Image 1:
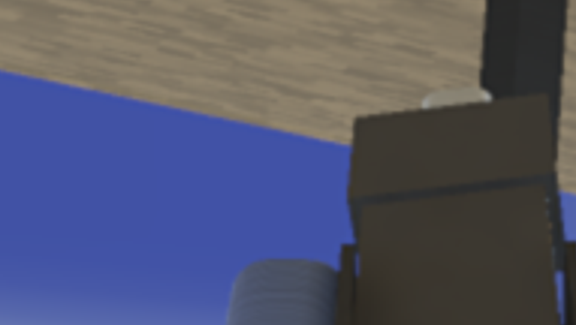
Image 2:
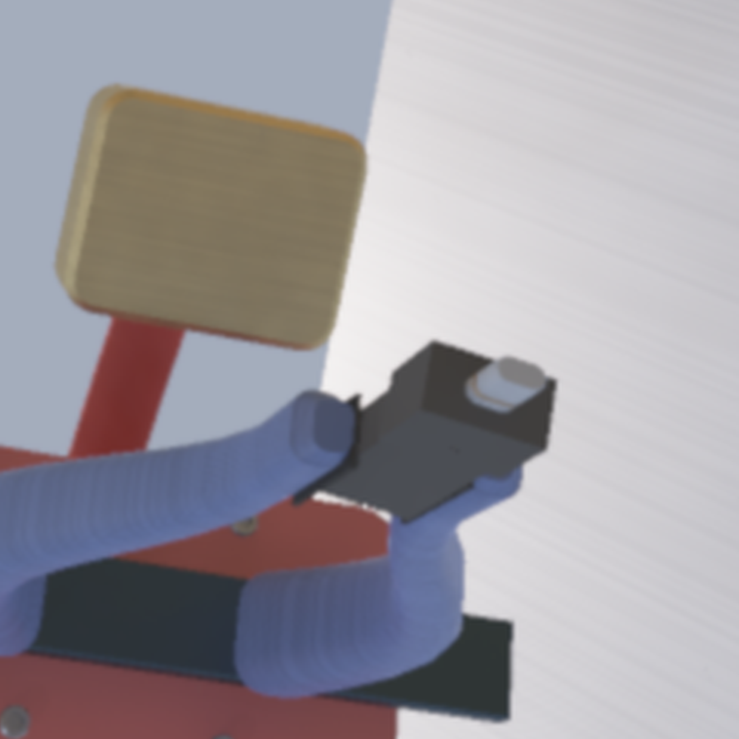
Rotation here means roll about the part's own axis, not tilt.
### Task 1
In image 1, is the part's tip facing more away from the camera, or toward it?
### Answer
Away
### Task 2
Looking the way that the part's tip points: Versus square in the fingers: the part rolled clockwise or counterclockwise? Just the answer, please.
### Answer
Counterclockwise
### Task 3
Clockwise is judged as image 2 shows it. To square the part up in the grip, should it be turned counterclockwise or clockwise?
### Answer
Counterclockwise
